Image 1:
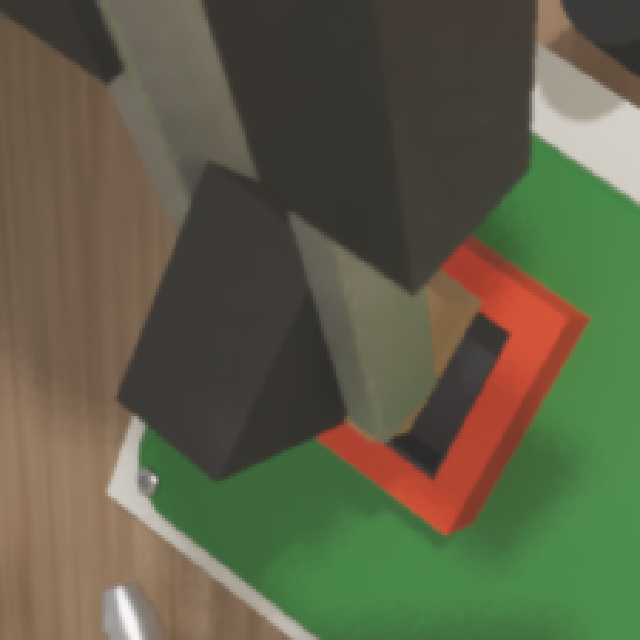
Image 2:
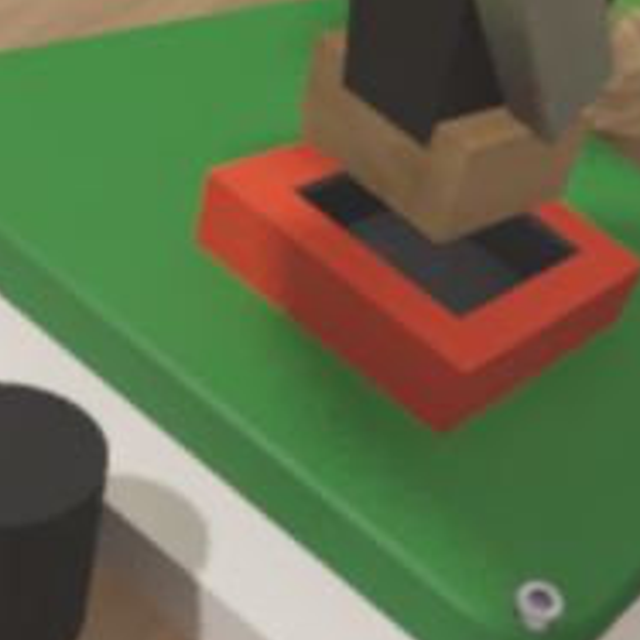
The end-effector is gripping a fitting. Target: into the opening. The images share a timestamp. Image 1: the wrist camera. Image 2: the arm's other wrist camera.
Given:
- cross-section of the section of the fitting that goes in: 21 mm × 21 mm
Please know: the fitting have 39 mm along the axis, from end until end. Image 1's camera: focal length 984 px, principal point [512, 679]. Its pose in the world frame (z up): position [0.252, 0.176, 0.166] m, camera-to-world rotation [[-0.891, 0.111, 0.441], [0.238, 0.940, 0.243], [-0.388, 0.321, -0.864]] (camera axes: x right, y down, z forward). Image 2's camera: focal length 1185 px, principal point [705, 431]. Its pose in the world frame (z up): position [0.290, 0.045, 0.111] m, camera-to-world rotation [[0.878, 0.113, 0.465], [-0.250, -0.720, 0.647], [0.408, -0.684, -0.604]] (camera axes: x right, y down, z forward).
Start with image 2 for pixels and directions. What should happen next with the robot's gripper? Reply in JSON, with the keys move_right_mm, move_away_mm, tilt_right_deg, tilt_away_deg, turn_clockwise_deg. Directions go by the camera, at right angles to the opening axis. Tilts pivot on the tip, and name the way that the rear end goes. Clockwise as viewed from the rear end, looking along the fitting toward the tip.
{"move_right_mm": 3.0, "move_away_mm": 5.8, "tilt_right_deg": 1, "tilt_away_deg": -1, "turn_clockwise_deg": -3}
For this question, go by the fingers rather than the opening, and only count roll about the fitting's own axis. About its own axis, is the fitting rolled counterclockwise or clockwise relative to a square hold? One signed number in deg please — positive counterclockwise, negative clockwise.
-3.9
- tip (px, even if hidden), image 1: [389, 323]
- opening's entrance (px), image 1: [405, 362]
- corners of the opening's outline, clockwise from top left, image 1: [376, 244], [505, 335], [431, 474], [314, 387]
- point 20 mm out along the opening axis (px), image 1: [332, 369]
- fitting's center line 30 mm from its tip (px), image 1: [261, 329]
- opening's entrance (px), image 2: [445, 221]
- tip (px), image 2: [434, 169]
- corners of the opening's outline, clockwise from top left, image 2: [299, 190], [434, 143], [576, 249], [458, 313]
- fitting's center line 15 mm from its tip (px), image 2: [471, 48]
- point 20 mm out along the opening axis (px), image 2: [495, 78]
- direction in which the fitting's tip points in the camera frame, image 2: [-0.39, 0.70, 0.60]
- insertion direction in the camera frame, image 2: [-0.41, 0.68, 0.60]
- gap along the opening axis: 9.8 mm
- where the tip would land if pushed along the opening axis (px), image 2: [411, 238]
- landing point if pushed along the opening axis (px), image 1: [422, 322]
